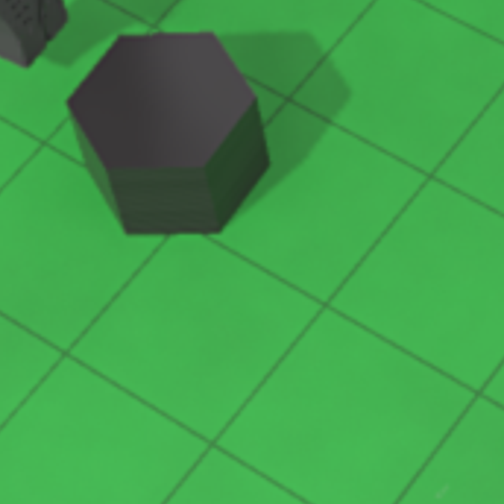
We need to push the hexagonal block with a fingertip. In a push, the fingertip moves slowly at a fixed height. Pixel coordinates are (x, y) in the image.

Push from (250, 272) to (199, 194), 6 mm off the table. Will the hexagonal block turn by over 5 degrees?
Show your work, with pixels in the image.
In the image, it goes mostly up.
The center of mass is at (169, 133). Projected to the push's height, it's at (175, 153).
The push's line passes through the center of mass.
Pushing up, through the center of mass, slides it with almost no turn.
Answer: No
